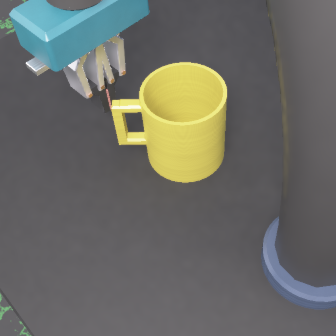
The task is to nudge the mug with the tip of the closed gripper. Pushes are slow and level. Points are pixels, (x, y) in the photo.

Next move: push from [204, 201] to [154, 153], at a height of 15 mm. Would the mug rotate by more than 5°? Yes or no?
Yes
